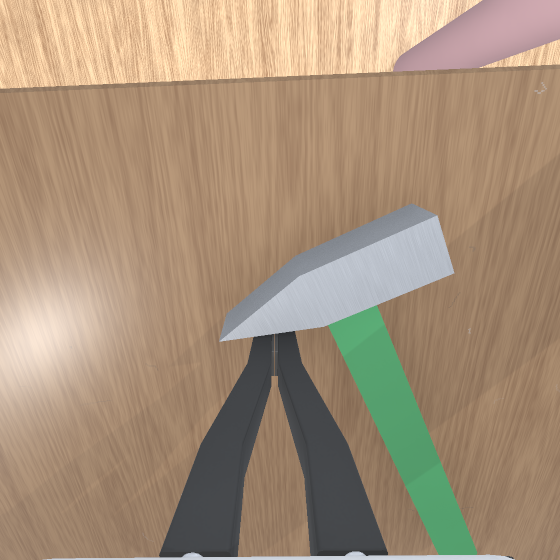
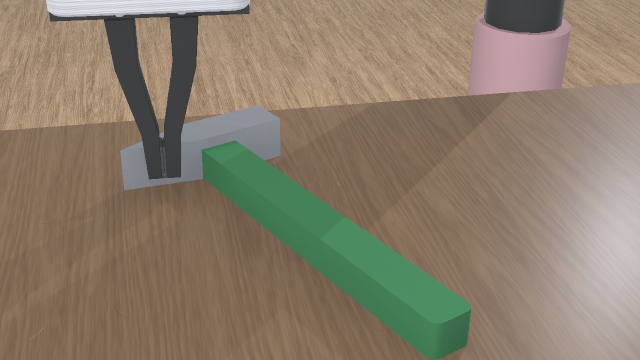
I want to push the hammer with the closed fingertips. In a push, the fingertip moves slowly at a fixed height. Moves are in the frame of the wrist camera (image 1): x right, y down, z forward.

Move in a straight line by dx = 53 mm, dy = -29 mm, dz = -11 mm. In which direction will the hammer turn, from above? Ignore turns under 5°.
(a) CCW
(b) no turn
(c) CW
b
